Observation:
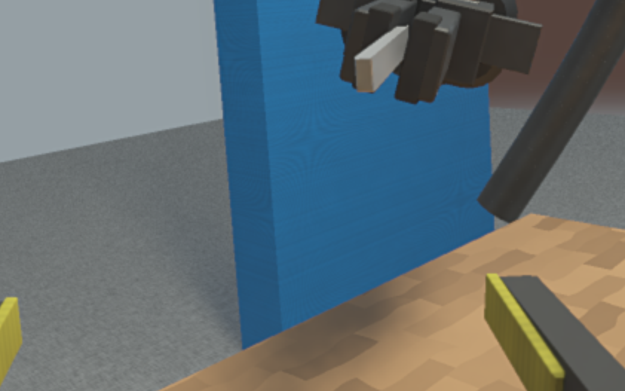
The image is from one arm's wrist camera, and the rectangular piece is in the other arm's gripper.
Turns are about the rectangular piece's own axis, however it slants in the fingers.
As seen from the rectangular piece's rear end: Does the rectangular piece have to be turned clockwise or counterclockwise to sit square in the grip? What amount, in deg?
counterclockwise, 17°

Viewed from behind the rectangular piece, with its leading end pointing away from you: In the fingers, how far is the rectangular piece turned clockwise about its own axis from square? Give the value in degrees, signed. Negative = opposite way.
17
